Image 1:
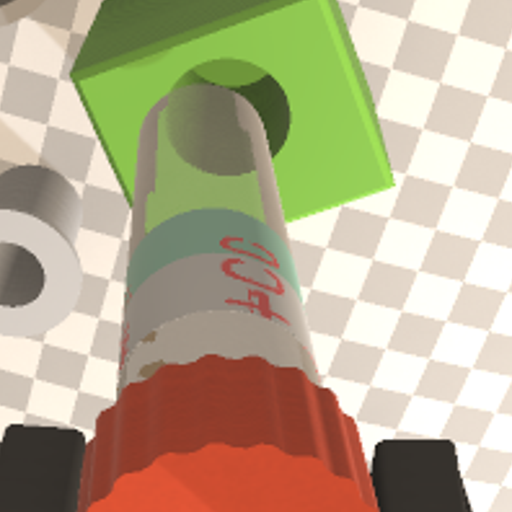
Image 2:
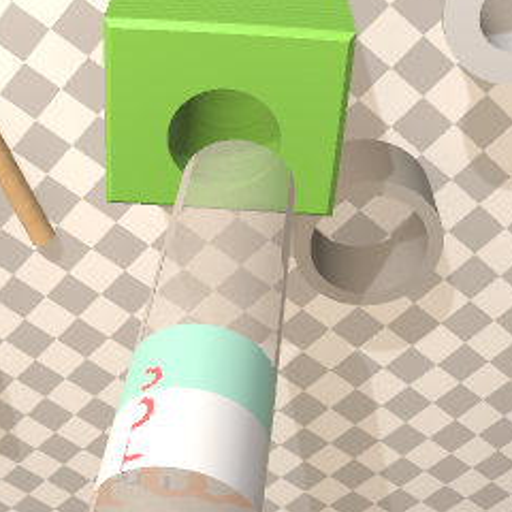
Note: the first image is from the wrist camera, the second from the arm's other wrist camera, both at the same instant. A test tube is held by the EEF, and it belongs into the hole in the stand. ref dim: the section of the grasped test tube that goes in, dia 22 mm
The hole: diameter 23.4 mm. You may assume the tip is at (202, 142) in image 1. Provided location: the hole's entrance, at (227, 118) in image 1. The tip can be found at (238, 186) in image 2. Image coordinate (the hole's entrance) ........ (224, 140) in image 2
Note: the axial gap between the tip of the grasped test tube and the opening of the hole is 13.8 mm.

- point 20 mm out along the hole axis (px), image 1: (224, 163)
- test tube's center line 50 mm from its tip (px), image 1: (210, 275)
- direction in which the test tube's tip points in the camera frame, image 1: [-0.03, -0.25, 0.97]
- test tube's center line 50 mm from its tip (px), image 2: (205, 365)
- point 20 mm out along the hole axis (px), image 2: (221, 192)
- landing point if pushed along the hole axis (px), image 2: (239, 151)
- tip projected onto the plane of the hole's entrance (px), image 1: (205, 113)
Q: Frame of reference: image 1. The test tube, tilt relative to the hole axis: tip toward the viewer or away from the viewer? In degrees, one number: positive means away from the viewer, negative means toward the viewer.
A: 3.4
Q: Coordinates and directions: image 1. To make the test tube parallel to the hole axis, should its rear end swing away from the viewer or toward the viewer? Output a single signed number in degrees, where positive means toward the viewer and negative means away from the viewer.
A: -3.4
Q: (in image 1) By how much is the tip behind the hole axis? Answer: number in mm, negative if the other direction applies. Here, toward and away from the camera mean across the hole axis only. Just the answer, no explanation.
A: -0.7
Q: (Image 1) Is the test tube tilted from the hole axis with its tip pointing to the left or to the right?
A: left
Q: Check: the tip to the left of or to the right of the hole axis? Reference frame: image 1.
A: left
